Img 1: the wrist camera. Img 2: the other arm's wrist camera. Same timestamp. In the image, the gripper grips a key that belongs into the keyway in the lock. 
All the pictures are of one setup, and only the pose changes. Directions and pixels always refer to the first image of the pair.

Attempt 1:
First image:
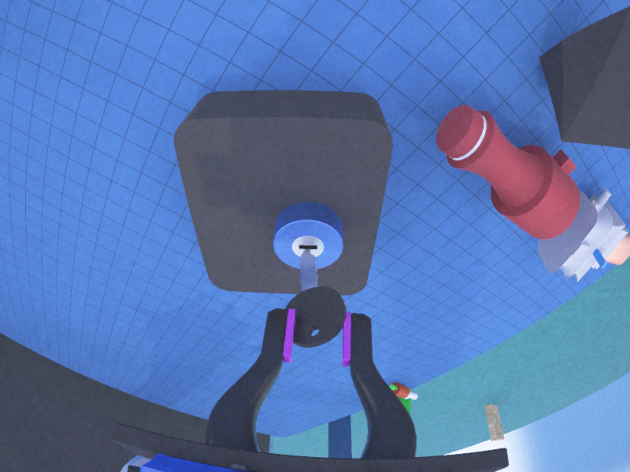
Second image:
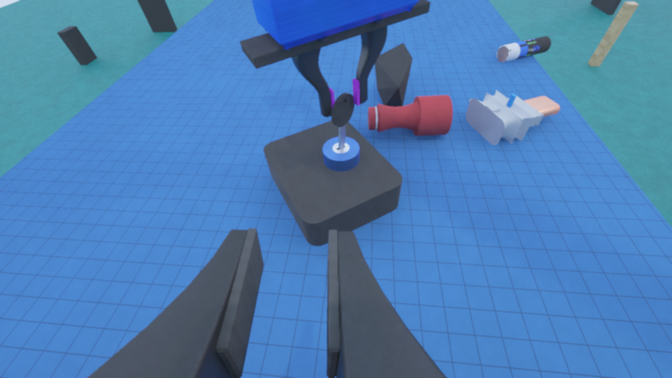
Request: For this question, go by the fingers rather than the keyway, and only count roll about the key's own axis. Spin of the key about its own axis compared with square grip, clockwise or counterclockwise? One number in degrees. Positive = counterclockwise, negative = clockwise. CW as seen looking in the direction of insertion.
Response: +24
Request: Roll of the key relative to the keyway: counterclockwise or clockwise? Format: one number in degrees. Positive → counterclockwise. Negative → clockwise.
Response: +24
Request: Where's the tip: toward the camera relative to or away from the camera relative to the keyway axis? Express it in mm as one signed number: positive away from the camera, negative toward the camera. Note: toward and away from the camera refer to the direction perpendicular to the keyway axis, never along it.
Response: +2

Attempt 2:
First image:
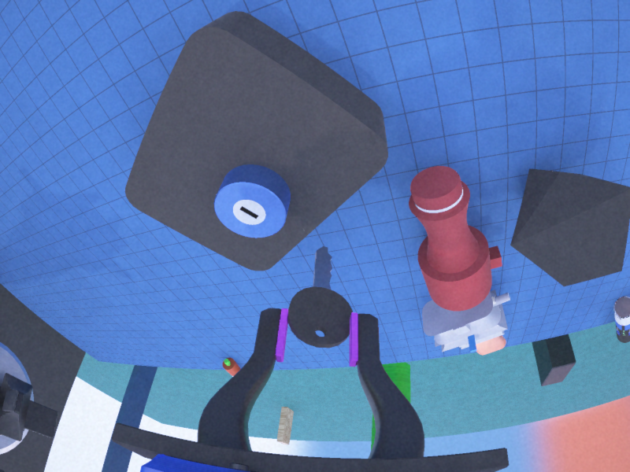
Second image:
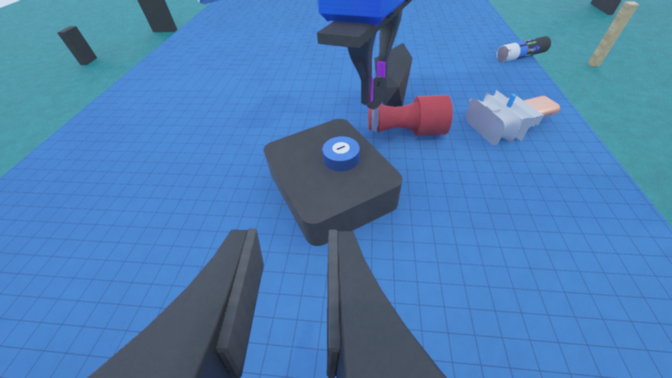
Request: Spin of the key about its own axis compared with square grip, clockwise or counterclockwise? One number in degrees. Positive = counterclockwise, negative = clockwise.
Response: -13
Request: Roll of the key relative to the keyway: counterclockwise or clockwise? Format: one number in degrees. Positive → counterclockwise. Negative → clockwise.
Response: +22
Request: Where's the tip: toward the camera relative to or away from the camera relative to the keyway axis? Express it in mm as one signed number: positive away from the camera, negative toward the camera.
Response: +11

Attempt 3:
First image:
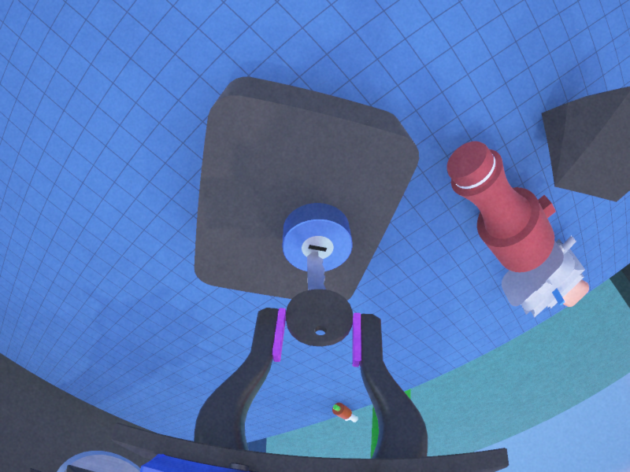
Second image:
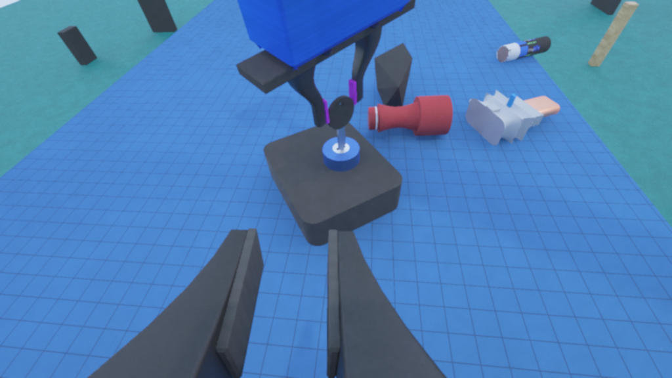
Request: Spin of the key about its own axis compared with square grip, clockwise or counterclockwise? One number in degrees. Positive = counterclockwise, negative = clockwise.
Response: 0
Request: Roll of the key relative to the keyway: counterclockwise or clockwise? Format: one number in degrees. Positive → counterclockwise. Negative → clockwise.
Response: +14
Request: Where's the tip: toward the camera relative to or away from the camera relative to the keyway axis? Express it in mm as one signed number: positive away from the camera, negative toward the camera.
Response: +3

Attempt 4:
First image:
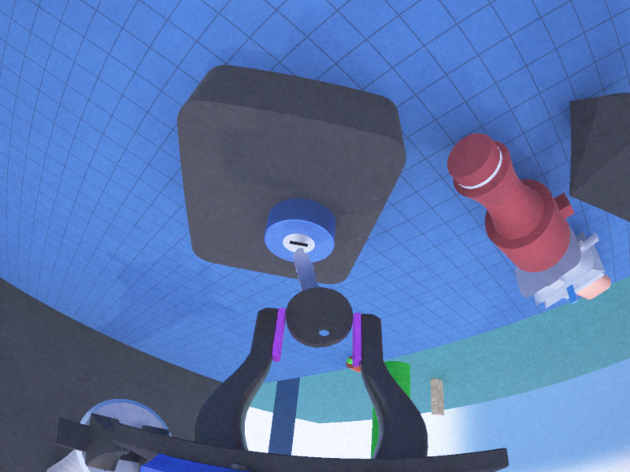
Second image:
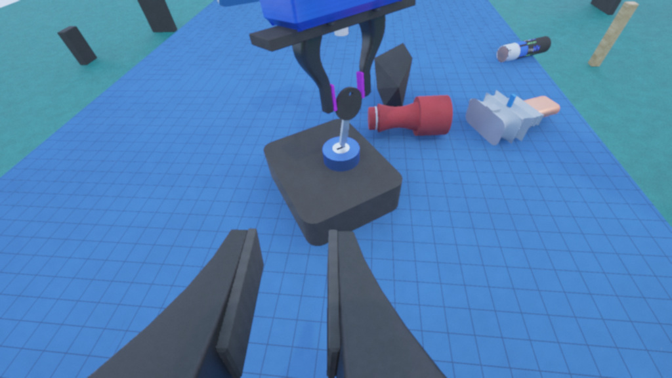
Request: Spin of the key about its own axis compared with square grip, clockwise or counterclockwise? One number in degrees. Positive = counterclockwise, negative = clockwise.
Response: +1
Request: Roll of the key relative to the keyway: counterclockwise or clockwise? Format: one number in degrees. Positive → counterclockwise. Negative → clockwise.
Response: +10
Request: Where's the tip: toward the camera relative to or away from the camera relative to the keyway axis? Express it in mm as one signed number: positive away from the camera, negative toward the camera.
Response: +2
